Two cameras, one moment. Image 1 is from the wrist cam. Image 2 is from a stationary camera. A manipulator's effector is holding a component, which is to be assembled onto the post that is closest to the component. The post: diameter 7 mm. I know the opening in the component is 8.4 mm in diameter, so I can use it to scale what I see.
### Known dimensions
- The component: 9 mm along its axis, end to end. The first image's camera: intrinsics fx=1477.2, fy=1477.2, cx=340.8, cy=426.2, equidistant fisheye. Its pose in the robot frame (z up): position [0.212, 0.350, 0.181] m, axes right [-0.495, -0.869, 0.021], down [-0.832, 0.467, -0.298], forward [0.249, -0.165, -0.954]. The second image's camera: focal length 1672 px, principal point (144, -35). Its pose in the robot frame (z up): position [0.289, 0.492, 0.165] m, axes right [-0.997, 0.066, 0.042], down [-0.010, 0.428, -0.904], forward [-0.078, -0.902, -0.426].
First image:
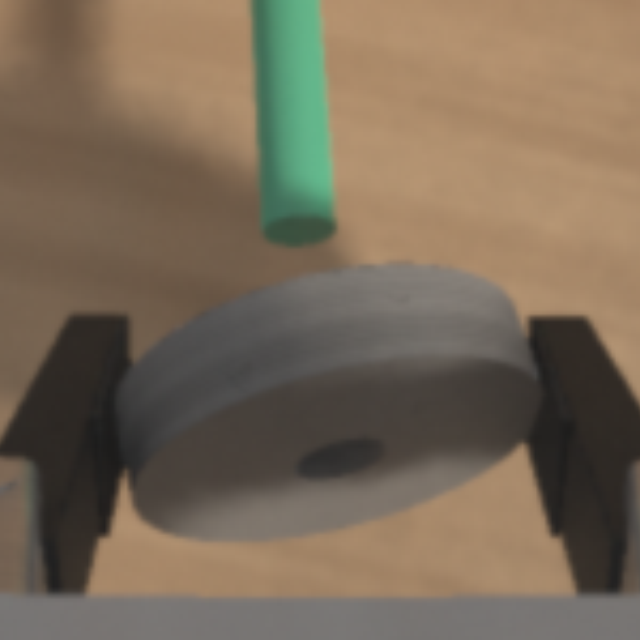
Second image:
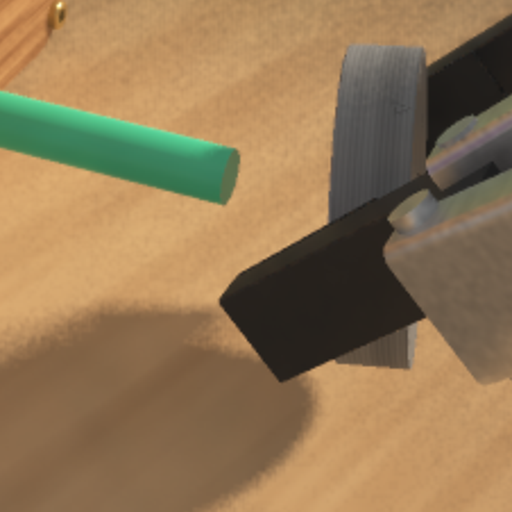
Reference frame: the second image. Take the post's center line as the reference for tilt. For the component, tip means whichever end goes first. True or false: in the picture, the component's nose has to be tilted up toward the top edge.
True
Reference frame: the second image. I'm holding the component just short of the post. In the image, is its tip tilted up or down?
Down
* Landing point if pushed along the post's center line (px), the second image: (232, 173)
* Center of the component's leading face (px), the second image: (343, 201)
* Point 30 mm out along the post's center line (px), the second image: (475, 238)
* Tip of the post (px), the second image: (230, 177)
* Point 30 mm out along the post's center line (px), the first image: (319, 546)
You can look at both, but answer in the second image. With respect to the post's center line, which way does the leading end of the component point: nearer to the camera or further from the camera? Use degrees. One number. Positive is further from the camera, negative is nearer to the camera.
-5
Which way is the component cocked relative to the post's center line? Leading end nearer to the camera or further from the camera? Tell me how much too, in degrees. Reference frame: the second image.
5° nearer
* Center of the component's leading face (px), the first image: (317, 372)
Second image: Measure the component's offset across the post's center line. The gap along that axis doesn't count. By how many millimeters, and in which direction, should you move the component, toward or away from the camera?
0.7 mm toward the camera
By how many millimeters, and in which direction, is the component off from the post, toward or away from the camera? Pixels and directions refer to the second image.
0.7 mm away from the camera
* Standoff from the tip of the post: 14.0 mm
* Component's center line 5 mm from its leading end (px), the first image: (331, 421)
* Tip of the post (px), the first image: (299, 231)
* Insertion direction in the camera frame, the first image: [-0.07, -0.95, 0.30]
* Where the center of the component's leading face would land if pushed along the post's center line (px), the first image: (308, 230)
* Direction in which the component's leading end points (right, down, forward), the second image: [-0.98, -0.03, 0.21]
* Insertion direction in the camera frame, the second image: [-0.93, -0.20, 0.32]
